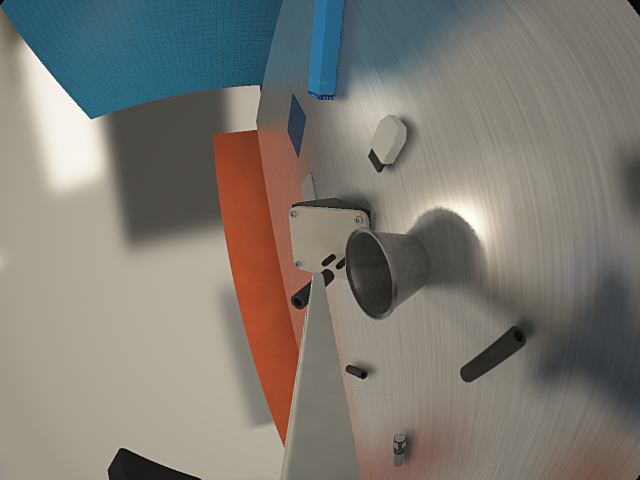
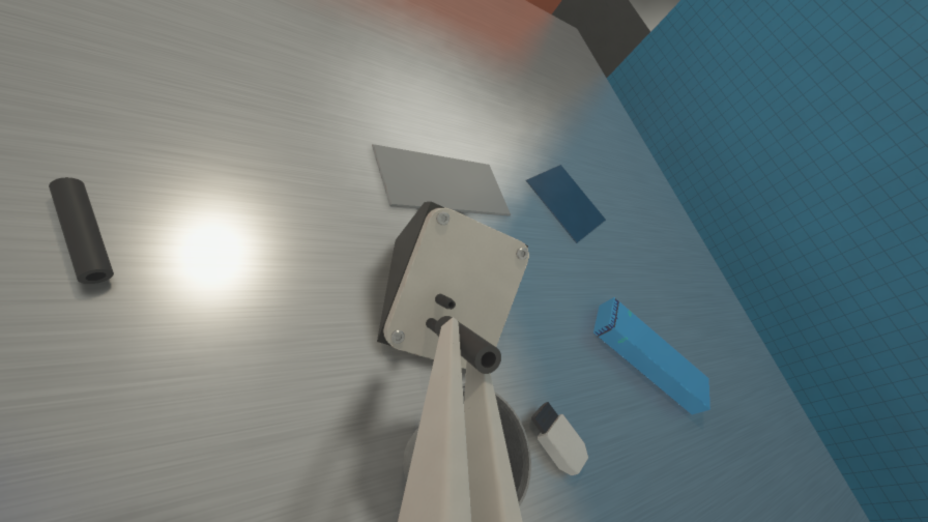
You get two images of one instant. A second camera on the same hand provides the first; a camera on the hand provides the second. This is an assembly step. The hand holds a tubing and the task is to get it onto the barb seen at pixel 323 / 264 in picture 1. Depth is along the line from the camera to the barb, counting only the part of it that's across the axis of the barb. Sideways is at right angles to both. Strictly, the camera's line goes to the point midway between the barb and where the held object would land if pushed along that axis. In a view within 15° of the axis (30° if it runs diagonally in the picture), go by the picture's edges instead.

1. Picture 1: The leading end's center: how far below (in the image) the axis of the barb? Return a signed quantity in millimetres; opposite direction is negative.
8

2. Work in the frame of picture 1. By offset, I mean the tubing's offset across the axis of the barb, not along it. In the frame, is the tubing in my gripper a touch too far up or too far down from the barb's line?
down
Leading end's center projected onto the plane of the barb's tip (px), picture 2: [438, 322]
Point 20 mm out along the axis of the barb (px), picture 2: [470, 314]
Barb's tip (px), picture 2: [451, 304]
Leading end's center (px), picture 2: [445, 327]
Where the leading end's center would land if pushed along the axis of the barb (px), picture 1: [334, 269]
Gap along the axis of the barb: 9 mm
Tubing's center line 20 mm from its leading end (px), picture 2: [465, 342]
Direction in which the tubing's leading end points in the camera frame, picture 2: [-0.40, -0.15, 0.90]
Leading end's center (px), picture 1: [328, 275]
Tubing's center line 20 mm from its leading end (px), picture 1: [313, 288]

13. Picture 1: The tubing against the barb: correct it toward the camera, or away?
away

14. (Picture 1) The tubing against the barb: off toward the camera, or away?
toward the camera

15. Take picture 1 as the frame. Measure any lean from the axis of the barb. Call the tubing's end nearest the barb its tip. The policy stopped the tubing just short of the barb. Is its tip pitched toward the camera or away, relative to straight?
Its tip is pitched away from the camera.

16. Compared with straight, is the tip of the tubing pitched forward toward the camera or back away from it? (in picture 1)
The tip is pitched back away from the camera.
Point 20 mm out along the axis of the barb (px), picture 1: [308, 276]

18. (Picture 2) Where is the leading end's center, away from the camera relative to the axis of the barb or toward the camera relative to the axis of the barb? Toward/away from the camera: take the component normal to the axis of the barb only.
Toward
